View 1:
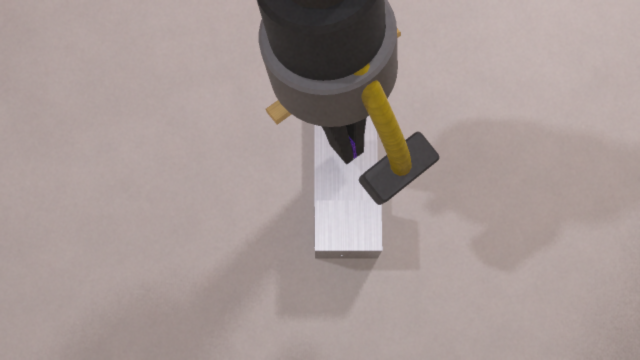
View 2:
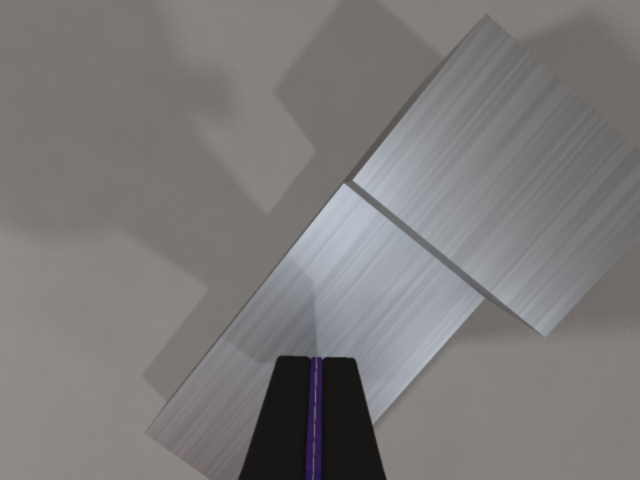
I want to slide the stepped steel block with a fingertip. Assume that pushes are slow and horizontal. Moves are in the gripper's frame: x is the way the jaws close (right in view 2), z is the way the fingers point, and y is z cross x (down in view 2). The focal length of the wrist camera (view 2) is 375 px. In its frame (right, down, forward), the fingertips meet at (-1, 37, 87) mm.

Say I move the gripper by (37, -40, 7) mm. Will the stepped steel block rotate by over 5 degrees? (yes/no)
no

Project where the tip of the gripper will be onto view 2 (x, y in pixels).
(488, 227)

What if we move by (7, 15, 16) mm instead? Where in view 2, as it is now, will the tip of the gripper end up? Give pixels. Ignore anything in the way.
(338, 401)

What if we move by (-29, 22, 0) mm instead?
(197, 467)

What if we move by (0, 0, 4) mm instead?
(315, 384)
